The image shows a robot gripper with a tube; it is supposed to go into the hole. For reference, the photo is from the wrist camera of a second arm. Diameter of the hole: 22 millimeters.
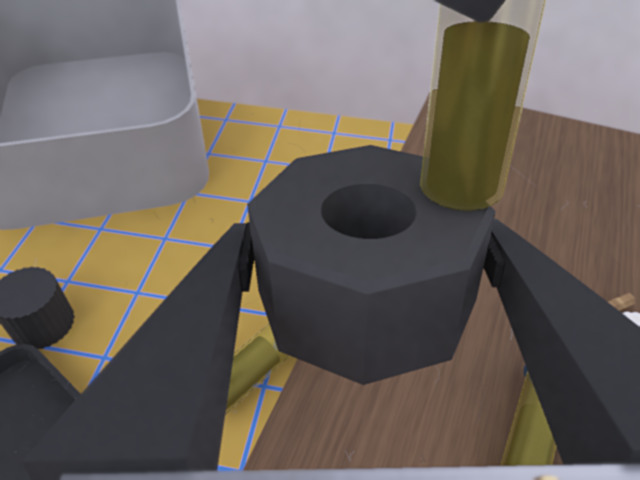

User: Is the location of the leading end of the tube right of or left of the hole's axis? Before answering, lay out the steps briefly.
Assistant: Tip at [460, 189], hole at [368, 209]
Gap along the axis ≈ 0.4 mm
Pushed straight in, it lands at [460, 191]
Its miss has a component of 89.8 px right
Scale that way ≈ 4.3 px/mm
Offset = 89.8 / 4.3 = 20.9 mm
Answer: right
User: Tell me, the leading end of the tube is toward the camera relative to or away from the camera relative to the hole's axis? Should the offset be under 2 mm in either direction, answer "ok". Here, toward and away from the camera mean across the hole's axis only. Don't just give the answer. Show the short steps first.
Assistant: Tip at [460, 189], hole at [368, 209]
Gap along the axis ≈ 0.4 mm
Pushed straight in, it lands at [460, 191]
Its miss has a component of 26.6 px away from the camera
Scale that way ≈ 2.38 px/mm
Offset = 26.6 / 2.38 = 11.2 mm
Answer: away
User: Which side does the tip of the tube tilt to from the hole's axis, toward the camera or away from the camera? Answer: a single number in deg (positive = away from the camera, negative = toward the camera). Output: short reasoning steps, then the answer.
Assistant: If it were straight, the tube would be seen about 58° from end-on
It's seen about 58° from end-on
Its rear end leans 58 - 58 = 0°
Answer: 0
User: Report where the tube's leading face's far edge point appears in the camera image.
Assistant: [460, 170]
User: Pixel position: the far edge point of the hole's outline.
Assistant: [373, 184]
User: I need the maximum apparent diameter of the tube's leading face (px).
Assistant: 75 px
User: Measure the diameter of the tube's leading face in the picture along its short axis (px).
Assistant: 39 px
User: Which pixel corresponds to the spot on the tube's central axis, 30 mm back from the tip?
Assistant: [480, 67]
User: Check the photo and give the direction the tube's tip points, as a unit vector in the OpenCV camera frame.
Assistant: [0.02, 0.78, 0.62]
